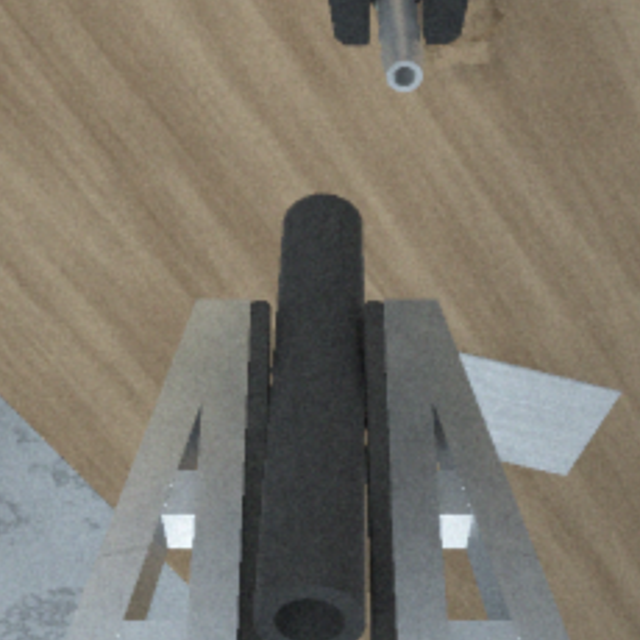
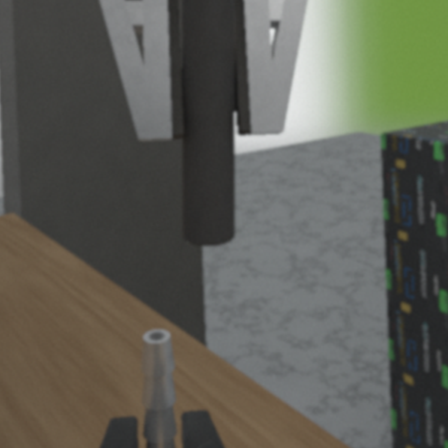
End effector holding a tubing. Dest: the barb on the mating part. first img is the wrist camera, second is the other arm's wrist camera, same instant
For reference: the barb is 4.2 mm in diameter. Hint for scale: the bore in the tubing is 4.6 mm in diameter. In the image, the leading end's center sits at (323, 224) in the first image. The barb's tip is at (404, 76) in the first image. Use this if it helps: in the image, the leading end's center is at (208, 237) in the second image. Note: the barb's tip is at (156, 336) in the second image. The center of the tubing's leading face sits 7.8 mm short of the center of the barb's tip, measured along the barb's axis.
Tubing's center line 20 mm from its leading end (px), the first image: (317, 380)
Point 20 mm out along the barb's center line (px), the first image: (418, 206)
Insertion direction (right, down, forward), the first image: [0.00, -0.53, 0.85]
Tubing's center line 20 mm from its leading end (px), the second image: (208, 93)
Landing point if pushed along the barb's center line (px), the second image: (210, 292)
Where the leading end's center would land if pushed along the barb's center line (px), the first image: (322, 174)
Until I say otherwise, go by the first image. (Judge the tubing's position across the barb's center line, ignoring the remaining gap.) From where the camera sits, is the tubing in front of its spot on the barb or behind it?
behind
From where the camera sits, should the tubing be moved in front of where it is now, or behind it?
in front
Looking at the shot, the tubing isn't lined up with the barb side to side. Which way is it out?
Left
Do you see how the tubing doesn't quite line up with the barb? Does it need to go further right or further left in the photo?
It needs to go further right.
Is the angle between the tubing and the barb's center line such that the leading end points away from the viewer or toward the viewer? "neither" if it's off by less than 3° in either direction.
neither
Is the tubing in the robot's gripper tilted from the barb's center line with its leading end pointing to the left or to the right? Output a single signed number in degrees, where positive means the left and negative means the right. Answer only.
-1
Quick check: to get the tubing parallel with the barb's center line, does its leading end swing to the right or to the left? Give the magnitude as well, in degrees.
1° left
